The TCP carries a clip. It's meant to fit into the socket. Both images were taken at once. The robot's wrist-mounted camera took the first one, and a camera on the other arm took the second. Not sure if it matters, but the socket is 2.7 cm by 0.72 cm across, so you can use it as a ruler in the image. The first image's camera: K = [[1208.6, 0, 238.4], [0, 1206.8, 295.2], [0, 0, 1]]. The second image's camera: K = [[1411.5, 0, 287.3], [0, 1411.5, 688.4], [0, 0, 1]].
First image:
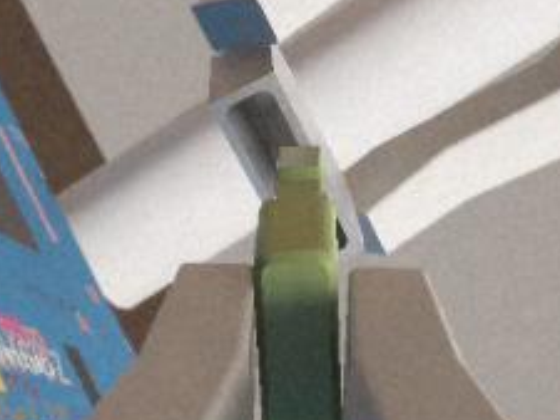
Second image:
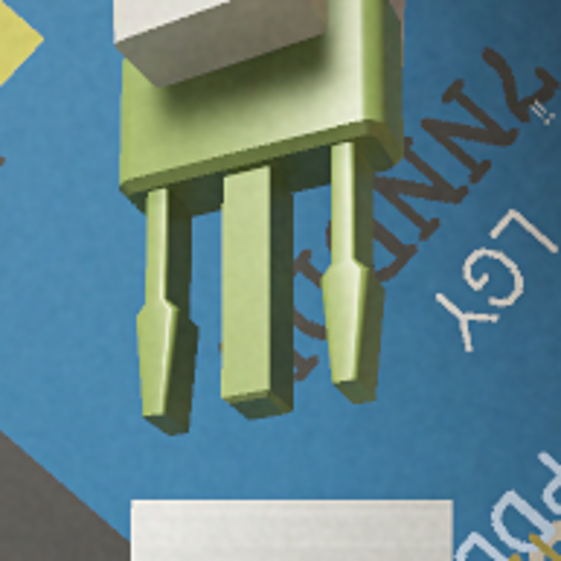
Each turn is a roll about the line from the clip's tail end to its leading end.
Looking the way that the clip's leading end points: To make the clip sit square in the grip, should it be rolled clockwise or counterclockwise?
clockwise

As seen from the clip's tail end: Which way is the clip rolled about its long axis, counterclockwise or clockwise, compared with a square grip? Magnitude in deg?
4 degrees counterclockwise

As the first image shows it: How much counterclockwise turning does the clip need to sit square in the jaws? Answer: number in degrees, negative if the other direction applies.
-4
